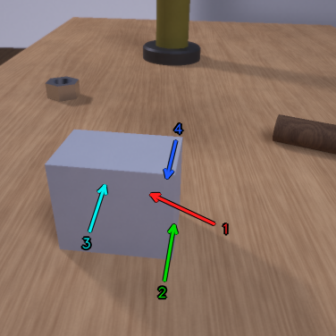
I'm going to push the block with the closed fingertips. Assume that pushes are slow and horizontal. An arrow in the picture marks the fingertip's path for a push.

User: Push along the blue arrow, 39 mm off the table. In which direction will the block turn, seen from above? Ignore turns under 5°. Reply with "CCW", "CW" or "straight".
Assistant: CW
